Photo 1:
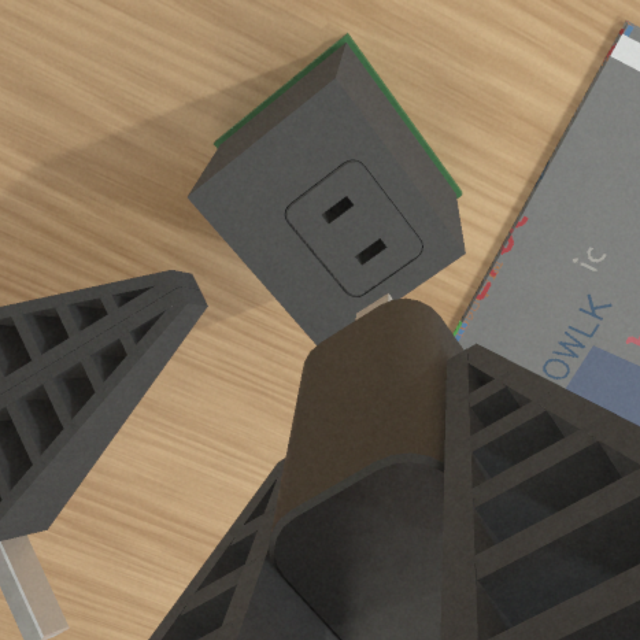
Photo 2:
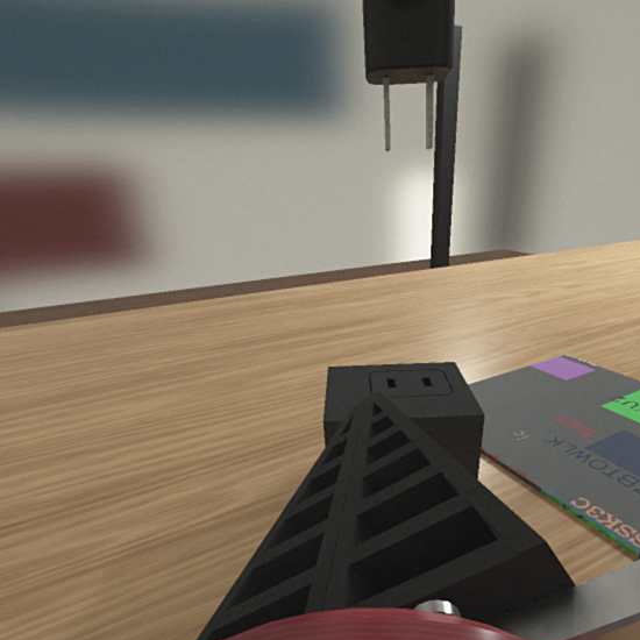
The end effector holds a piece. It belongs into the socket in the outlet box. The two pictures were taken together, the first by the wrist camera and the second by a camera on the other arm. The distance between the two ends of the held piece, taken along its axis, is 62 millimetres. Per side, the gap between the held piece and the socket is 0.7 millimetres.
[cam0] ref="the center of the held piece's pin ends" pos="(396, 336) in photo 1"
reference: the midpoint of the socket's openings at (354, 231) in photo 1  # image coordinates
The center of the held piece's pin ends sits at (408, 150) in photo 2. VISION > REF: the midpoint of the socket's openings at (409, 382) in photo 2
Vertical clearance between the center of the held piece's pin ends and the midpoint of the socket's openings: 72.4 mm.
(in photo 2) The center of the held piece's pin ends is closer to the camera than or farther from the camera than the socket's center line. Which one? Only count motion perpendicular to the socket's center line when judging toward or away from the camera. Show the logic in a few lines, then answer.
Photo 2: leading end at (408, 150), socket at (409, 382)
Photo 1: leading end at (396, 336), socket at (354, 231)
Let g be the gap along the axis, d the offset away from photo 2's camera, and s the offset to the right in photo 2
s ≈ -1.5 mm
In photo 2 it looks 71.2 mm out along the axis: 0.91 g + 0.41 d = 71.2
In photo 1 it looks 9.1 mm across the axis (right is positive): 0.79 d + 0.61 s = 9.1
Solving: g = 72.5 mm, d = 12.7 mm
So: Farther
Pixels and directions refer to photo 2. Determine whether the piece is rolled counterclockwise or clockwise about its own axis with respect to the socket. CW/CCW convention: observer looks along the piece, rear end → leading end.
Clockwise
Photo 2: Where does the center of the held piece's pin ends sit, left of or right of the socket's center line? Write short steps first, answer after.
Leading end at (408, 150), socket at (409, 382)
Gap along the axis ≈ 72.4 mm
Pushed straight in, it lands at (405, 368)
Its miss has a component of 4.1 px left
Scale that way ≈ 2.72 px/mm
Offset = 4.1 / 2.72 = 1.5 mm
So: Left
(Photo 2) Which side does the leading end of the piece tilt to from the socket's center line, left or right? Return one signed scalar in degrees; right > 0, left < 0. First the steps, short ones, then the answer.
Leading end at (408, 150)
30 mm back along its center line: (407, 25)
If it were straight, that would be at (410, 24)
The difference has a component of 2.9 px left
At about 3.62 px/mm, that's 2.9 / 3.62 = 0.8 mm
Its rear end leans asin(0.8 / 30) = 2° that way, so its leading end points right
So: 2
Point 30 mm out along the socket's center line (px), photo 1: (348, 280)
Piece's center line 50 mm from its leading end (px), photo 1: (398, 506)
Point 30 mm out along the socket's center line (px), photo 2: (410, 298)
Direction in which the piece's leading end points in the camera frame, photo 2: [0.04, 0.89, 0.44]
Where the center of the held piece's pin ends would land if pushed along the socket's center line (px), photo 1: (398, 199)
